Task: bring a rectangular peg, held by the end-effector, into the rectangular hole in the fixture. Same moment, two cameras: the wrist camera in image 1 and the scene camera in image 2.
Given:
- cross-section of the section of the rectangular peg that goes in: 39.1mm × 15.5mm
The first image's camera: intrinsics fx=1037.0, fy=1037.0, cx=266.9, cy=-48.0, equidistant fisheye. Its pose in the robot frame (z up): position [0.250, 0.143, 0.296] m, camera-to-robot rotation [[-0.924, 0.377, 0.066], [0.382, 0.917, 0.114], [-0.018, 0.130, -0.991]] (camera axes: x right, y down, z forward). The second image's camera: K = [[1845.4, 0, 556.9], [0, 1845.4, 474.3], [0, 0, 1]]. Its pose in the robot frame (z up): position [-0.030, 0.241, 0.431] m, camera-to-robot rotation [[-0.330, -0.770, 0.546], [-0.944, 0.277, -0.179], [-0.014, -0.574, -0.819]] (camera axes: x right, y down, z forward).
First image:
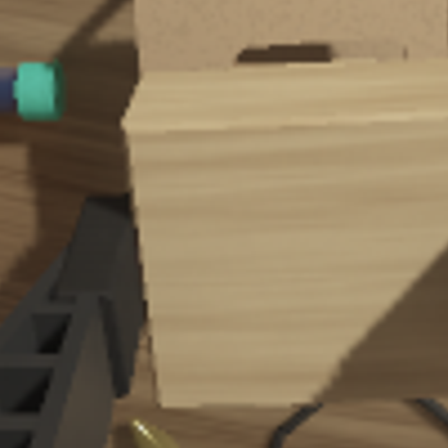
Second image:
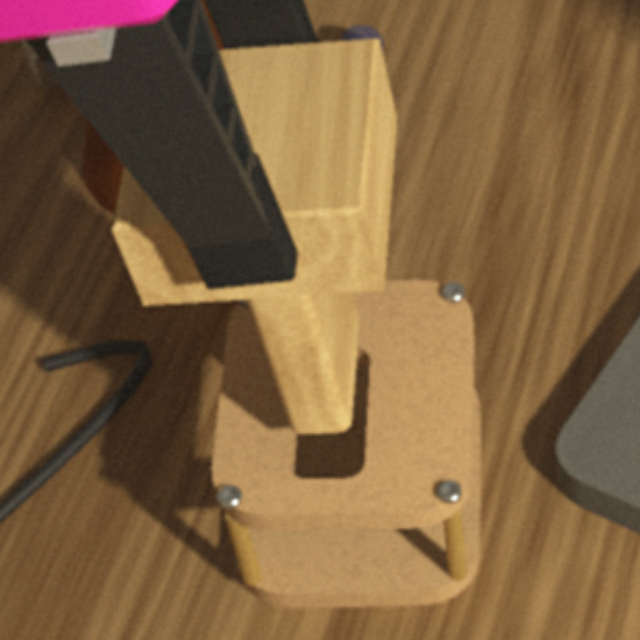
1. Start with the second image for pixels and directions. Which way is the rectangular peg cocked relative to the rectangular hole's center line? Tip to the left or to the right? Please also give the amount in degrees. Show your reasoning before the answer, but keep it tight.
Tip at x=326, y=372
50 mm back along its center line: x=284, y=241
If it were straight, that would be at x=301, y=242
The difference has a component of 16.3 px to the left
At about 4.24 px/mm, that's 16.3 / 4.24 = 3.8 mm
Its back end leans asin(3.8 / 50) = 4° that way, so its tip points to the right
Answer: right, 4°

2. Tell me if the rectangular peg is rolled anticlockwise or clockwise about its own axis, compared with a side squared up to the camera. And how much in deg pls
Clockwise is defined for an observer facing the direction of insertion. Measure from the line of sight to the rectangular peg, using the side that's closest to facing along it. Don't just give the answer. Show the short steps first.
Across its tip, its midline runs from x=296, y=374 to x=355, y=371
Square to the camera, that would run from x=297, y=381 to x=354, y=364
So it's rolled about 18° clockwise
Answer: clockwise, 18°

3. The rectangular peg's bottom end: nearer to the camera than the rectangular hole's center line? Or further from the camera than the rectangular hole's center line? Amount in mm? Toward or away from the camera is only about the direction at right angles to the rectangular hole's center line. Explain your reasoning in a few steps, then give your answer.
The second image: tip at x=326, y=372, rectangular hole at x=330, y=411
The first image: tip at x=301, y=93, rectangular hole at x=321, y=80
Let g be the gap along the axis, d the offset away from the second image's camera, and s the offset to the right in the second image
s ≈ 0.7 mm
In the second image it looks 10.1 mm out along the axis: 0.61 g + 0.79 d = 10.1
In the first image it looks -5.0 mm across the axis (right is positive): -0.99 d - 0.14 s = -5.0
Solving: g = 10.1 mm, d = 5.0 mm
Answer: further, 5.0 mm

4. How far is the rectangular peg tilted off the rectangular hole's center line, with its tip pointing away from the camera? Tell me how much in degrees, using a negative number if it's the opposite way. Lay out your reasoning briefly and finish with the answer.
If it were straight, the rectangular peg would be seen about 39° from end-on
It's seen about 41° from end-on
Its back end leans 41 - 39 = 2° further from the camera, so its tip points nearer to the camera
Answer: -2

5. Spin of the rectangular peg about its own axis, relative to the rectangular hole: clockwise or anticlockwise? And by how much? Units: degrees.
clockwise, 1°
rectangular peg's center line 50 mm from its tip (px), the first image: x=303, y=181
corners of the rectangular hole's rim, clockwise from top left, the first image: x=231, y=48, x=405, y=36, x=408, y=111, x=238, y=123
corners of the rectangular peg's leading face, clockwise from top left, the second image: x=302, y=317, x=360, y=313, x=350, y=431, x=290, y=434
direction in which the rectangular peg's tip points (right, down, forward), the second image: [0.10, 0.58, 0.81]
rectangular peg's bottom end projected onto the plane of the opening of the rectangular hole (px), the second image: x=330, y=396
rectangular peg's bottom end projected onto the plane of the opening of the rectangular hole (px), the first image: x=301, y=83

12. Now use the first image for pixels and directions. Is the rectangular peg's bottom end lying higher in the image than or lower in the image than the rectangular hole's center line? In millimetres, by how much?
lower, 0.7 mm
